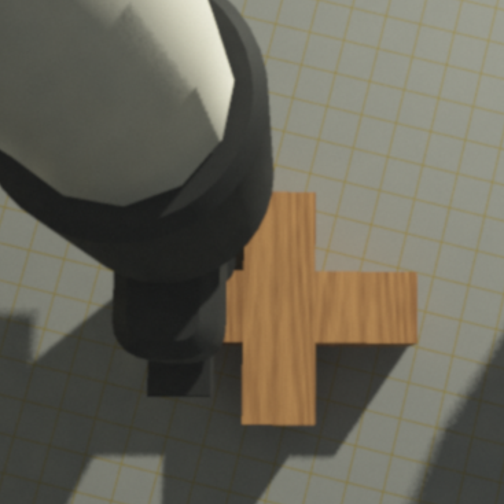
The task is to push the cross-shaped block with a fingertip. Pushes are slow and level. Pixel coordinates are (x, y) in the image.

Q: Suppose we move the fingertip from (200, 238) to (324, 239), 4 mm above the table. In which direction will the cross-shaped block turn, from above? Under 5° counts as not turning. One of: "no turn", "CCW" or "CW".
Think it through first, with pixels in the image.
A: In the image, it goes mostly right.
The center of mass is at (279, 309).
The push's line passes above the center of mass.
Pushing right, above the center of mass, turns it clockwise.
Answer: CW
